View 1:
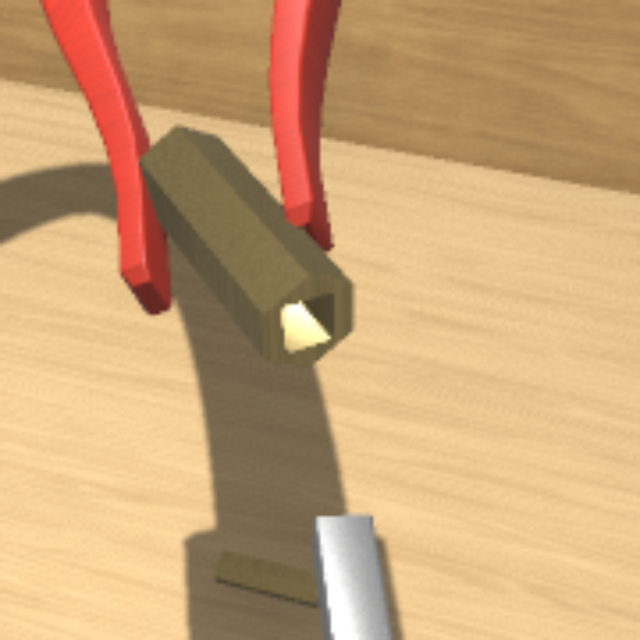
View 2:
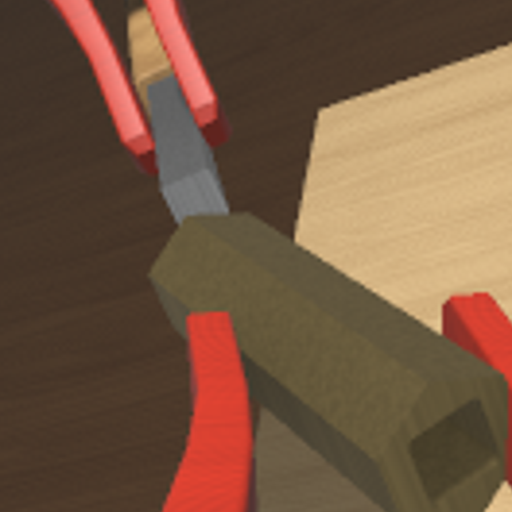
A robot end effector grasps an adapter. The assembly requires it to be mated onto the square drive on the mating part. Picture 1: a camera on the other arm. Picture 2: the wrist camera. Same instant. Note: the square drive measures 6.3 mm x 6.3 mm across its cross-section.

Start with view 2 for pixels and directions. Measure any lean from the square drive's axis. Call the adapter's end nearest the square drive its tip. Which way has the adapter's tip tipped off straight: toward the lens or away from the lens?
Toward the lens, by 7°.
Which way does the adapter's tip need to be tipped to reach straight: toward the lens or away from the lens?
Away from the lens, by 7°.
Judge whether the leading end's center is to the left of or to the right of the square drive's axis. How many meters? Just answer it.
0.000 m
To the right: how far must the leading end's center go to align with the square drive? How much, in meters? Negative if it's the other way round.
0.000
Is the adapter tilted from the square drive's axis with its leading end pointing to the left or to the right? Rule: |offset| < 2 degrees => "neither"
left
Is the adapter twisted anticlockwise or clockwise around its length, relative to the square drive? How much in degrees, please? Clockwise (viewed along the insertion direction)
clockwise, 1 degree
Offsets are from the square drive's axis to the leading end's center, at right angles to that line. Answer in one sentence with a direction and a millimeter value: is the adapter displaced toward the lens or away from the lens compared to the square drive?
It is displaced 2 mm toward the lens.
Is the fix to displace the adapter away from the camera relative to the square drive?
Yes
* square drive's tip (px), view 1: (341, 532)
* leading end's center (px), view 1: (309, 323)
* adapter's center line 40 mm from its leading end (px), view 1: (185, 175)
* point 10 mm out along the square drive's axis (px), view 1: (330, 460)
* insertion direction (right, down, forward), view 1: [0.06, 0.83, -0.55]
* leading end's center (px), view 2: (209, 269)
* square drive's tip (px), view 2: (195, 200)
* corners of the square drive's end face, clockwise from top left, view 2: (160, 189), (208, 167), (230, 212), (182, 234)
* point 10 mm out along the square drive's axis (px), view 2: (200, 225)
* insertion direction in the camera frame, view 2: [-0.02, -0.26, 0.96]
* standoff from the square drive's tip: 0.030 m
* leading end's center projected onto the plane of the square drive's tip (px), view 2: (192, 189)
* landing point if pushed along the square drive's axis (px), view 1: (339, 524)
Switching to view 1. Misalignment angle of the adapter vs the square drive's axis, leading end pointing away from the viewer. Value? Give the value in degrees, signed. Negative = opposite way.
-9
